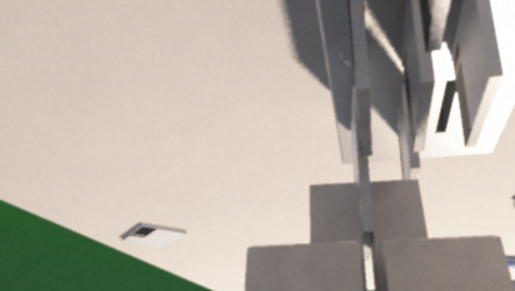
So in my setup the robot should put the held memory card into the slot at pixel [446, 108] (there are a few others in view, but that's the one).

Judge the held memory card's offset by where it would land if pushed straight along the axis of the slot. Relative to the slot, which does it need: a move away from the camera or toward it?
away

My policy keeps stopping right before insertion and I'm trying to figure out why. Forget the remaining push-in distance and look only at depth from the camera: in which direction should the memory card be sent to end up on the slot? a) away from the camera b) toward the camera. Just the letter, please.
a

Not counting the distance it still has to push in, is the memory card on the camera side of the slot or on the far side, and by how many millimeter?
On the camera side, 5.9 mm.

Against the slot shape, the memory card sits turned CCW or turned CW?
CW

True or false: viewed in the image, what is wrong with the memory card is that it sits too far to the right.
False
